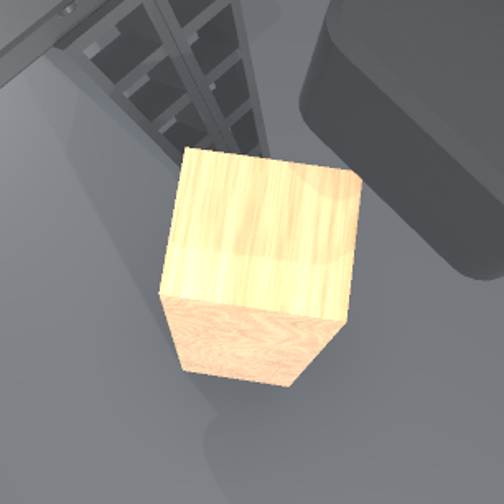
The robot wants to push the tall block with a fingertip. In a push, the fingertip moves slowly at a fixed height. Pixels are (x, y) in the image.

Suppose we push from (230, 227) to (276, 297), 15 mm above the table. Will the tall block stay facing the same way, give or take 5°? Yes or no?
No
